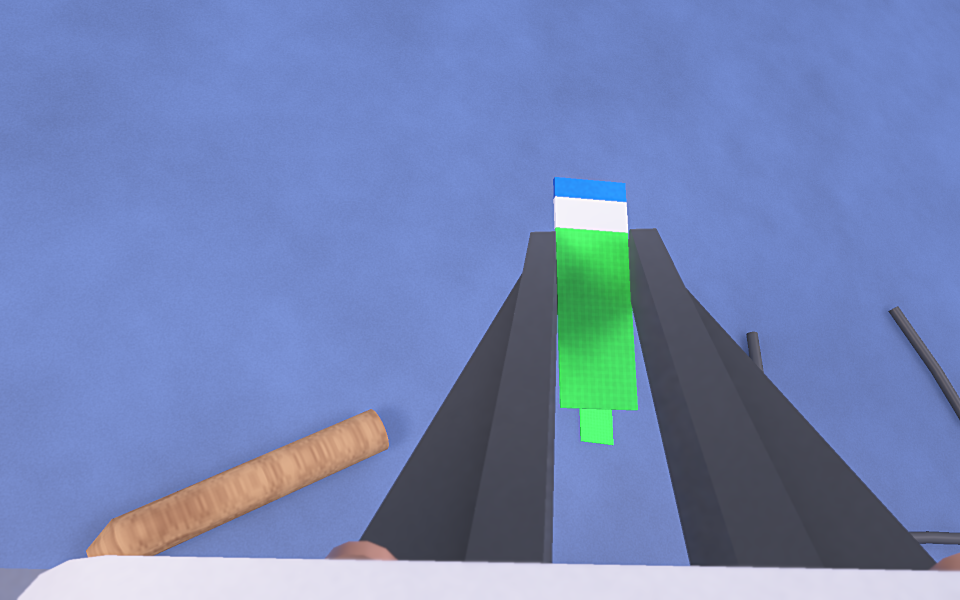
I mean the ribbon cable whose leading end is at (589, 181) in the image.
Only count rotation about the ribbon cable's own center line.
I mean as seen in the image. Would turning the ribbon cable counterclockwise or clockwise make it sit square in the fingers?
Counterclockwise
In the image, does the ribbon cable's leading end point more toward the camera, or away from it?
Away
